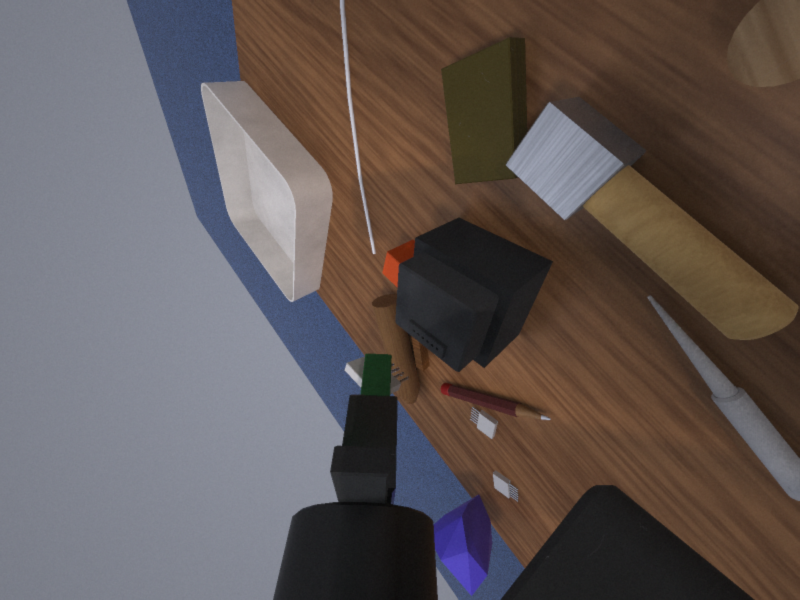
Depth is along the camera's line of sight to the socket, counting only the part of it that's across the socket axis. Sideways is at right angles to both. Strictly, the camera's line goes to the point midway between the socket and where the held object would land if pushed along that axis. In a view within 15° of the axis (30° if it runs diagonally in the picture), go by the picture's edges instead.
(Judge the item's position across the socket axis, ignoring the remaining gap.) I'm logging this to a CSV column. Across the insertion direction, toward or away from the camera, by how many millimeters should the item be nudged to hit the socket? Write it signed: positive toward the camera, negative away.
-3
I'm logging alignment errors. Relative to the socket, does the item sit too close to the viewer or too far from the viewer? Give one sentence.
It sits too close to the viewer.
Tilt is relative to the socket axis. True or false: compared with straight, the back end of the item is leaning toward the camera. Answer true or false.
true
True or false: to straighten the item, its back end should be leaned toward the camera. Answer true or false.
false
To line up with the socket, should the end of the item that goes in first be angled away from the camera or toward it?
toward
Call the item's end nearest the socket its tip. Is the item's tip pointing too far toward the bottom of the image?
Yes
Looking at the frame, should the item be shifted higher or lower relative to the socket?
Higher
